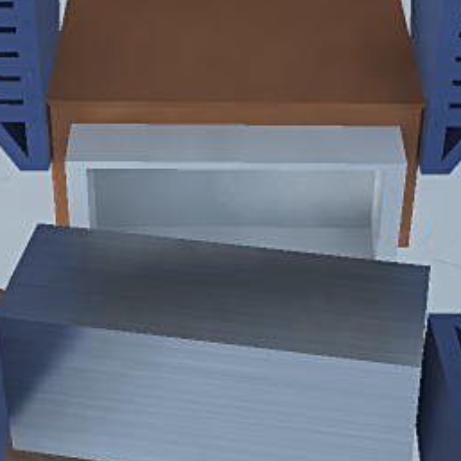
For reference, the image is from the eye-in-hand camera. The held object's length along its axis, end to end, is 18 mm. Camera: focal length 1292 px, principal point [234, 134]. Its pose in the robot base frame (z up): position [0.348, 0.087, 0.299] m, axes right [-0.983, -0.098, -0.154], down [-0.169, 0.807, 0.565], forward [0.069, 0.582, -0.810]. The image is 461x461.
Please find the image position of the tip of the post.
[235, 218]

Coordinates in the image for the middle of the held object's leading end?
[231, 310]

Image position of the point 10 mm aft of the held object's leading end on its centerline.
[216, 364]

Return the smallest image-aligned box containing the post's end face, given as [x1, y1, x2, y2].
[65, 161, 407, 272]

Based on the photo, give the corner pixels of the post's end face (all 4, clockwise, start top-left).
[65, 161], [407, 164], [394, 272], [72, 269]

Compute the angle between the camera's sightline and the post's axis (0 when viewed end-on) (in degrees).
39

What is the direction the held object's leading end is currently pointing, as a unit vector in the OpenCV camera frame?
[0.18, -0.56, 0.81]

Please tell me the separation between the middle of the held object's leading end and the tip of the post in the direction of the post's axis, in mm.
16

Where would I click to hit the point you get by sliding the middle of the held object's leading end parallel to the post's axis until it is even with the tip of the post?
[230, 231]

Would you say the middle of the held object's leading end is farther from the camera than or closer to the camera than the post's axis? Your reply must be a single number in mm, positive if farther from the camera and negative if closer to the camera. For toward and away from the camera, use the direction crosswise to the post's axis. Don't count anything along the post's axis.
2

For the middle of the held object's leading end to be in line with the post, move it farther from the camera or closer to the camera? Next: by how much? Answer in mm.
2 mm closer

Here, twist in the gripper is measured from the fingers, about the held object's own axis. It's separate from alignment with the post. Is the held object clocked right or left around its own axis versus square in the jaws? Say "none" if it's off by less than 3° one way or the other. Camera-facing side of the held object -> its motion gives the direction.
none

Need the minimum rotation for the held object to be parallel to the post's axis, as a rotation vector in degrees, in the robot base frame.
[1, -11, 0]

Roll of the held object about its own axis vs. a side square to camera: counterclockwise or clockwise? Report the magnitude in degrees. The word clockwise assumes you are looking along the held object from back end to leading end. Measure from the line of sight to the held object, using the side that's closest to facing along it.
12° counterclockwise

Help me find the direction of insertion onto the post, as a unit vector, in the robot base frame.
[0.16, 0.02, -0.99]

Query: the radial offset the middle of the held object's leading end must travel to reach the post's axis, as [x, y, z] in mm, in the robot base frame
[-0.4, -2.4, -0.1]

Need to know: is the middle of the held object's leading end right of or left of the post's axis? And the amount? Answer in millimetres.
1 mm left

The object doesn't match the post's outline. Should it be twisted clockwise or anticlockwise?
clockwise

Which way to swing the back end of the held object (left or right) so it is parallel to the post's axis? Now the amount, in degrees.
11° right

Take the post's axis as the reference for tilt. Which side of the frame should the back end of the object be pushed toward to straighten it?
Right

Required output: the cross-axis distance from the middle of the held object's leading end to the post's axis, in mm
2
